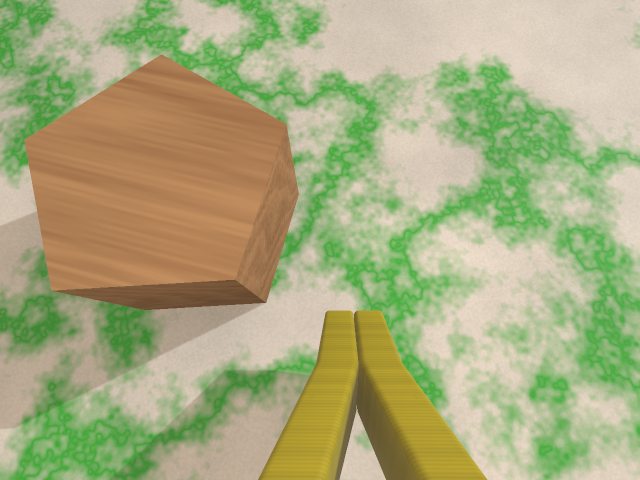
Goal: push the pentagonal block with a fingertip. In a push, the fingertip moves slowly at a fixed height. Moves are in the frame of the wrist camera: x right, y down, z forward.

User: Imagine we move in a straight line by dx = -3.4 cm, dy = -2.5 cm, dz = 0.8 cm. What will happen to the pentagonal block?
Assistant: It slides along with almost no turn.

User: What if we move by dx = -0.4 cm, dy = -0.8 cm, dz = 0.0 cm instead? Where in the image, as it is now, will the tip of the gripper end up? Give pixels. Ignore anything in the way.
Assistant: (338, 305)
